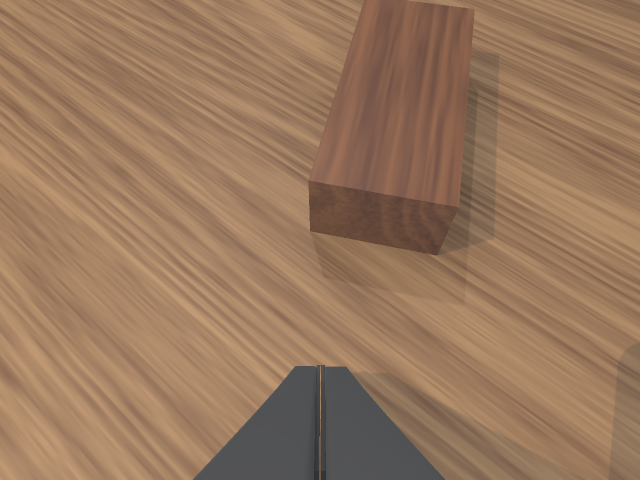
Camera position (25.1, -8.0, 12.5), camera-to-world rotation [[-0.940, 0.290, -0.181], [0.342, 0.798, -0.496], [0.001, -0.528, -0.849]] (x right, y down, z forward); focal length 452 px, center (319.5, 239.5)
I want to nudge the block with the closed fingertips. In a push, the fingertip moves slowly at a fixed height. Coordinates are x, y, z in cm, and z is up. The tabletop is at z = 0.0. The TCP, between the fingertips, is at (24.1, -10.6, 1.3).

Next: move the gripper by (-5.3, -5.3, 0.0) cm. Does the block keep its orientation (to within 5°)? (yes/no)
no

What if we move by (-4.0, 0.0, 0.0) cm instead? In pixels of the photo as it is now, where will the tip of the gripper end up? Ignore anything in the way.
(465, 330)
